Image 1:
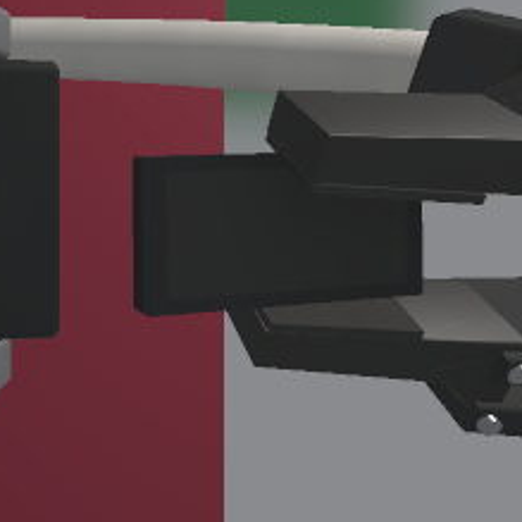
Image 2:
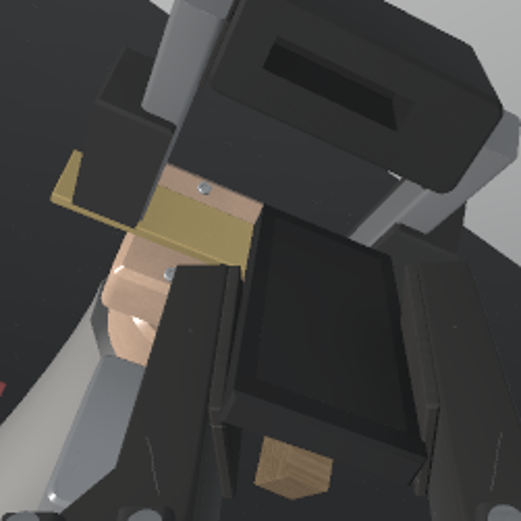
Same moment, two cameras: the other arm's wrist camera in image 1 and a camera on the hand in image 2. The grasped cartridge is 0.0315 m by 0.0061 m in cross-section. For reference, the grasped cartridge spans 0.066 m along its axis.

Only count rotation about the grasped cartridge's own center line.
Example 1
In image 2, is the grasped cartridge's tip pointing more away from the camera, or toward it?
away
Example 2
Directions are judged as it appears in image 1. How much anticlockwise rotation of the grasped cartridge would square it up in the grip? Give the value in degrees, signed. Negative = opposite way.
-25
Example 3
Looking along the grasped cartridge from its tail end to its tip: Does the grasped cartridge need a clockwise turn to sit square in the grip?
no
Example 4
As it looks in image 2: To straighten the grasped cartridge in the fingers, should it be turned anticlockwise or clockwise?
anticlockwise
